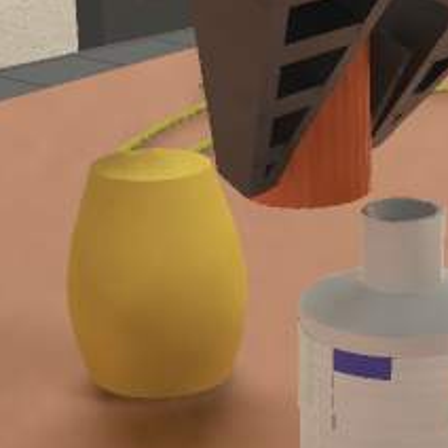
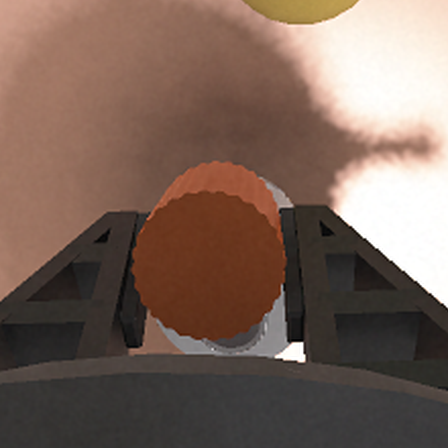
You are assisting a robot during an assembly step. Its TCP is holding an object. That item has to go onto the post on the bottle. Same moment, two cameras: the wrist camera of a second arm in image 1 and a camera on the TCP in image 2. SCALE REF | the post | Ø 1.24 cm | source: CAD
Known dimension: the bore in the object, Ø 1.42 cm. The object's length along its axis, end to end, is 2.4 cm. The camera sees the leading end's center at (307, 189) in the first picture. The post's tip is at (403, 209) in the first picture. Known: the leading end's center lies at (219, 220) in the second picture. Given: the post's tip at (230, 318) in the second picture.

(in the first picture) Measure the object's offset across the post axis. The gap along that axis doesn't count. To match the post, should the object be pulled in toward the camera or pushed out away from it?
Pulled in
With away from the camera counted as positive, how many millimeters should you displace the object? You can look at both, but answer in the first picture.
-8.8 mm
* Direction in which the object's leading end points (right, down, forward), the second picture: [0.02, -0.08, 1.00]
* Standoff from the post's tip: 0.4 mm
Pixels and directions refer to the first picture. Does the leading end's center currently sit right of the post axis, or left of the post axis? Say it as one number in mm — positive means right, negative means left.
-14.4
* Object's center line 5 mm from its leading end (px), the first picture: (306, 158)
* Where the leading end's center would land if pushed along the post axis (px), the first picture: (307, 192)
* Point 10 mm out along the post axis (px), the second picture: (229, 345)
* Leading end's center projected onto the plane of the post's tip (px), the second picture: (219, 220)
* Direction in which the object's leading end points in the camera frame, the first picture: [0.04, 0.91, 0.40]
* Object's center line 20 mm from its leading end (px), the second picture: (210, 257)
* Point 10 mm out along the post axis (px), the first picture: (403, 143)
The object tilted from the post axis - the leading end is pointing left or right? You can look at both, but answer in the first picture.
Right
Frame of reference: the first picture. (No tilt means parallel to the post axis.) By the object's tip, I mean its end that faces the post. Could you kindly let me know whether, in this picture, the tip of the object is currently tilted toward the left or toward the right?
The tip is tilted toward the right.
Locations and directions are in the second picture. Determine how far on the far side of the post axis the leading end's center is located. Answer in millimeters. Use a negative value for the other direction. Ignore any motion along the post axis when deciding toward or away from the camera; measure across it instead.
-16.5
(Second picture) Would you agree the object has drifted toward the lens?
Yes
